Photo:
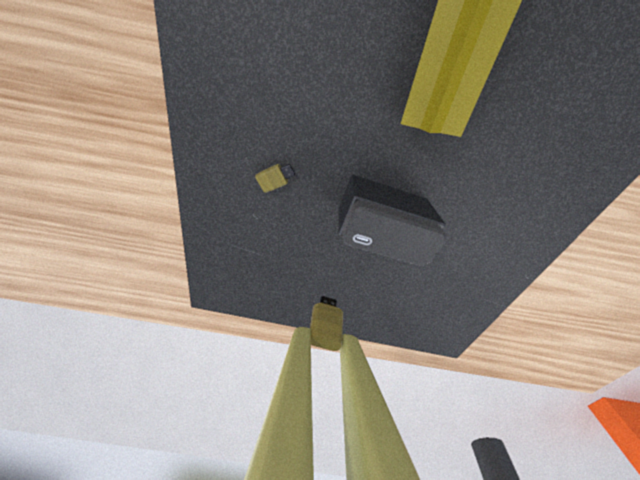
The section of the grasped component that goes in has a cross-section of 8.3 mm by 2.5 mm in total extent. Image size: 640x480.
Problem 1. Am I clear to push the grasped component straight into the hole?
No. Move the grasped component 18.8 mm to the right and 13.5 mm toward the viewer. Then guide it straight in.

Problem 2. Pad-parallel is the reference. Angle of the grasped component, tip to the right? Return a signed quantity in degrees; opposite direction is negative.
+6

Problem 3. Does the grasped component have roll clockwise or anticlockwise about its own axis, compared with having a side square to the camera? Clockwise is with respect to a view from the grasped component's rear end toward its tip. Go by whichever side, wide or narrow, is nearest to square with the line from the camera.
clockwise
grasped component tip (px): (328, 298)
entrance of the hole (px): (362, 239)
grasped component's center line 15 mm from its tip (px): (326, 324)
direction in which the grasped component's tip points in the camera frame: [0.09, -0.55, 0.83]
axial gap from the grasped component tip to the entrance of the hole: 30.5 mm
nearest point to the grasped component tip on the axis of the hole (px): (368, 277)
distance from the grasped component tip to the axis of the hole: 23.2 mm
